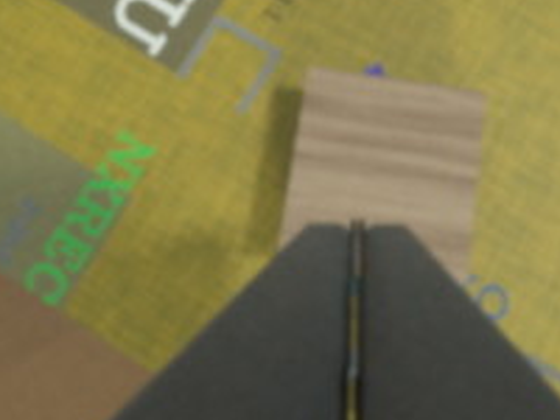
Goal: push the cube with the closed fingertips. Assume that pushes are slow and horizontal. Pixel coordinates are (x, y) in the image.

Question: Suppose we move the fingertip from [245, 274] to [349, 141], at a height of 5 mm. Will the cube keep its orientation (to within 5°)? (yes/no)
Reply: no

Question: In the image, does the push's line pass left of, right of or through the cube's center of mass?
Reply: Left of it

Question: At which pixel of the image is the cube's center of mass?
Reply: [382, 175]

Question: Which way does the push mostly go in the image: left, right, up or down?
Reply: up
